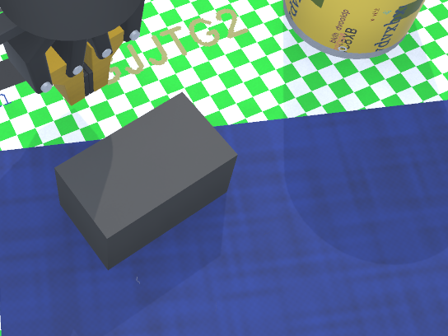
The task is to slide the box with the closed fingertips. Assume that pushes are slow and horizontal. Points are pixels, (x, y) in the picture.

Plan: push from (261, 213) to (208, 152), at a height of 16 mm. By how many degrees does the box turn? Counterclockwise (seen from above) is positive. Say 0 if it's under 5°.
30
